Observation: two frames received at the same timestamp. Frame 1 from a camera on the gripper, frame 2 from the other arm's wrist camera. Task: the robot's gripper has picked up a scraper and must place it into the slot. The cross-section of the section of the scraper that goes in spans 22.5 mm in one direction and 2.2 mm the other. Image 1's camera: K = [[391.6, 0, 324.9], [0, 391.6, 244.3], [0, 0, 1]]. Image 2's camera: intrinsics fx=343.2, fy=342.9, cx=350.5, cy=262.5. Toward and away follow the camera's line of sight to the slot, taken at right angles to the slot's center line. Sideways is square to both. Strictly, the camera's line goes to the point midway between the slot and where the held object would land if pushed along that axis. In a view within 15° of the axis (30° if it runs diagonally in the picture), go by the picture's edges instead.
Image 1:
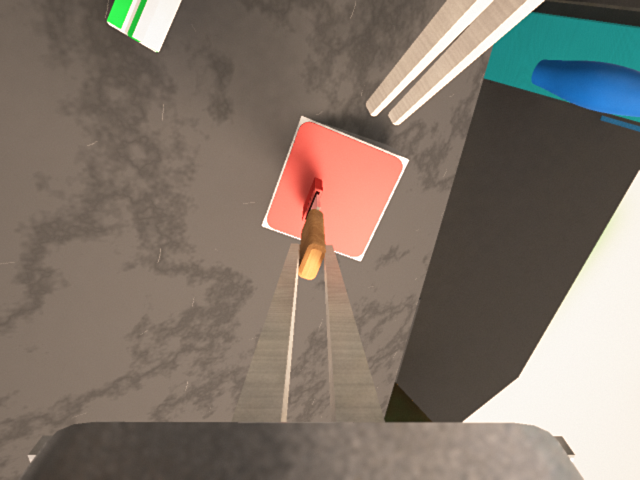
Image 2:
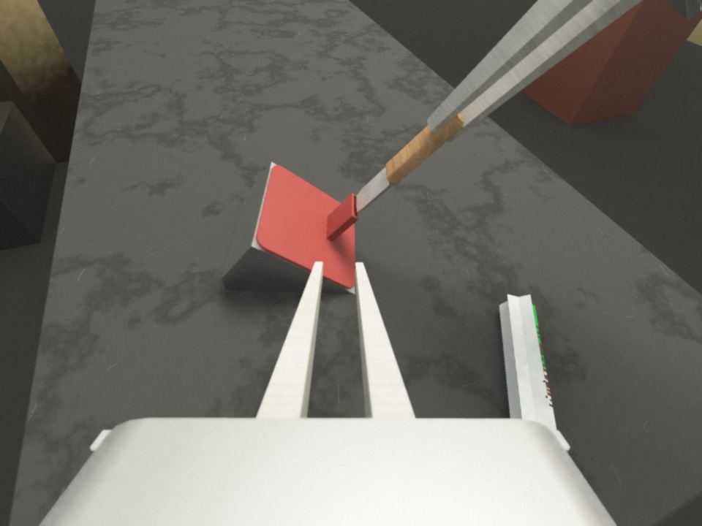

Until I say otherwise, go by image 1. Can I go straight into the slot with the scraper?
Yes. It's lined up and straight, so guide it straight in.

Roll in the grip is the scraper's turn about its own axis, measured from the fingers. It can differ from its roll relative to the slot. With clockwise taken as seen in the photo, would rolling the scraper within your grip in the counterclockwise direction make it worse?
No

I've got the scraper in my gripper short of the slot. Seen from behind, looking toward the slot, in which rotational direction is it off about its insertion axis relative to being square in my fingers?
Clockwise
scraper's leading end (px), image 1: (312, 206)
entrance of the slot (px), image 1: (312, 205)
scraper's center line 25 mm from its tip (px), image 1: (312, 217)
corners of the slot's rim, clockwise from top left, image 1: (316, 190), (320, 192), (308, 220), (304, 219)
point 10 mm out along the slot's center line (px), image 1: (312, 210)
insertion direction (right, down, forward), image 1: [-0.03, -0.39, 0.92]
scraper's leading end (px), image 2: (357, 204)
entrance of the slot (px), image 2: (355, 205)
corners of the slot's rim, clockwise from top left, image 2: (353, 195), (356, 196), (357, 217), (354, 215)
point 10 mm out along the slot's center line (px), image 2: (363, 198)
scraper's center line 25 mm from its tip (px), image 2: (379, 184)
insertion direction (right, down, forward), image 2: [-0.64, 0.48, 0.60]
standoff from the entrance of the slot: 2 mm
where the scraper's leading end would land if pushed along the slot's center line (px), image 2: (355, 205)
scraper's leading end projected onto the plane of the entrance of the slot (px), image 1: (312, 205)

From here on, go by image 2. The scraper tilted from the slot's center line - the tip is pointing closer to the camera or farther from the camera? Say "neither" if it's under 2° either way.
neither
